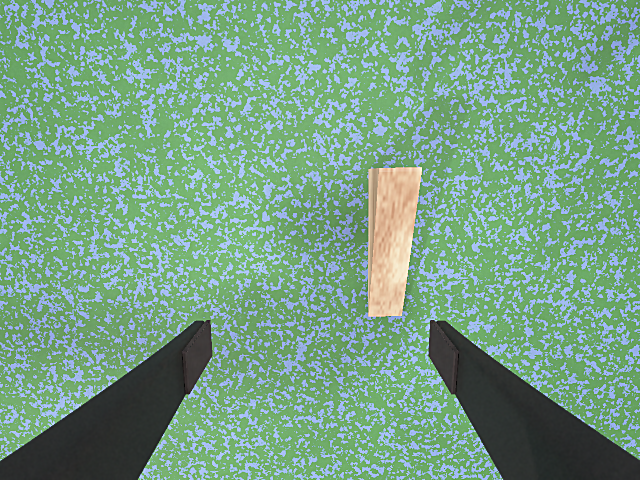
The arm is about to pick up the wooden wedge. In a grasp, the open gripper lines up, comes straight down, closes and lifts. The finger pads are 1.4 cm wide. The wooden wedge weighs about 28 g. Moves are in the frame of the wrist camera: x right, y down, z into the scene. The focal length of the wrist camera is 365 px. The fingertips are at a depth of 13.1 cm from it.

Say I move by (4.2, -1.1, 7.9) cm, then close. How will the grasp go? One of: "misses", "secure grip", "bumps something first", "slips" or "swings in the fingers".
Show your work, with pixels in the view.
Open fingertips: (324, 280) and (459, 280)
Their height above the table: 2.8 cm
Way in: clear.
Between the pads: nothing. They close 1.0 cm short of it.
Answer: misses

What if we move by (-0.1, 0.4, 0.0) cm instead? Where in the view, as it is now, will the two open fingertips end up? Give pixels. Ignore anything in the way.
(208, 348) and (425, 348)

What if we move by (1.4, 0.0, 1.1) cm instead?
(254, 330) and (455, 330)

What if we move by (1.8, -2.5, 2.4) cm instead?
(271, 264) and (455, 264)

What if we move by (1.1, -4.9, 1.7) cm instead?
(250, 206) and (443, 206)

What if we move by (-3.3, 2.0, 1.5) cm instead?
(140, 376) and (335, 376)

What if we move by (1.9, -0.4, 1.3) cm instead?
(269, 318) and (466, 317)

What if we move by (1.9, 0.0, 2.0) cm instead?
(270, 324) and (459, 324)

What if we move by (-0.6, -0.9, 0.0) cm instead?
(195, 313) and (412, 313)
